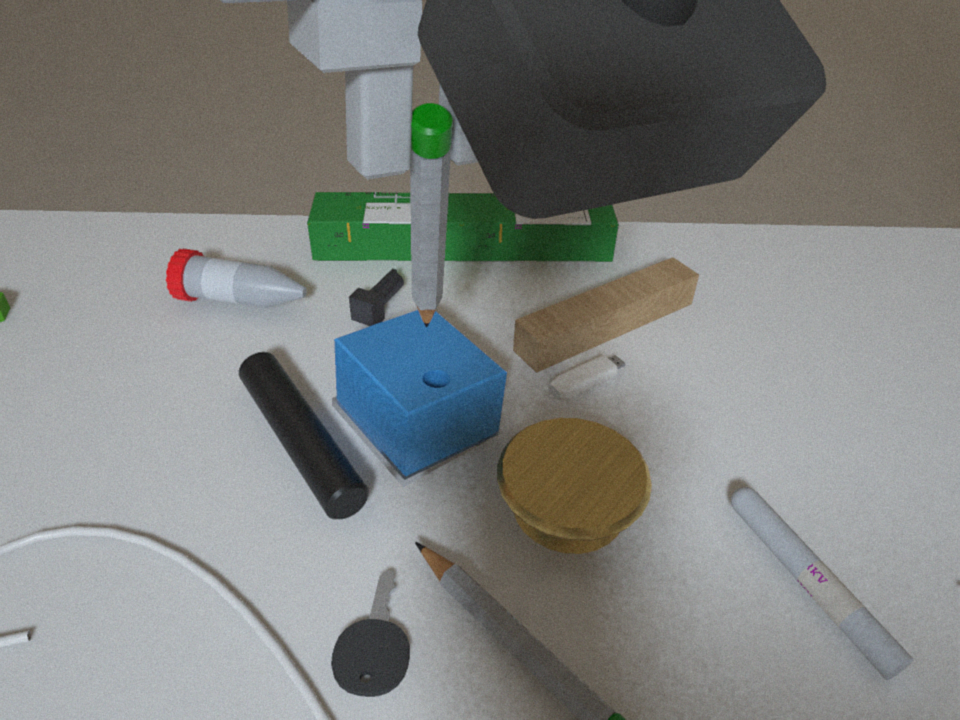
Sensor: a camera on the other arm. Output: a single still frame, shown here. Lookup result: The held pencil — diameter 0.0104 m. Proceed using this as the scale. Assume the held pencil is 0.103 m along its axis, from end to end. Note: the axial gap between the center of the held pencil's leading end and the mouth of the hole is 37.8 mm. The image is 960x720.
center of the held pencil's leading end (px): (426, 326)
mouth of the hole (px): (436, 378)
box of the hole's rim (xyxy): [422, 369, 450, 387]
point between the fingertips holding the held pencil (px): (423, 163)
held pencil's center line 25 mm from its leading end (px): (427, 289)
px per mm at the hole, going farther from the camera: 1.6
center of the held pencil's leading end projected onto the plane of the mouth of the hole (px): (422, 403)
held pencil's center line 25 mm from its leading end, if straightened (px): (429, 266)
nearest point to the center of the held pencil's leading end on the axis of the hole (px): (441, 302)
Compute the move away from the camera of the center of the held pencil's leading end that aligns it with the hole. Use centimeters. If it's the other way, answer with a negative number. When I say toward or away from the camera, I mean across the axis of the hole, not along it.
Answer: 1.6
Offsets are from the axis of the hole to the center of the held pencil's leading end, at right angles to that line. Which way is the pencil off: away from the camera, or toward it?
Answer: toward
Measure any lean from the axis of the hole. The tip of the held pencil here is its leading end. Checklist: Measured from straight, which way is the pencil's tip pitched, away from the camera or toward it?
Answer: The tip is pitched 25° away from the camera.
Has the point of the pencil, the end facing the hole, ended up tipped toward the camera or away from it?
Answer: Away from it
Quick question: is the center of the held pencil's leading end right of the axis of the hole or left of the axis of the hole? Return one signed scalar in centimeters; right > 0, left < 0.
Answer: -0.5
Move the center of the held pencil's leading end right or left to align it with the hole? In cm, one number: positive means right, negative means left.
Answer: 0.5
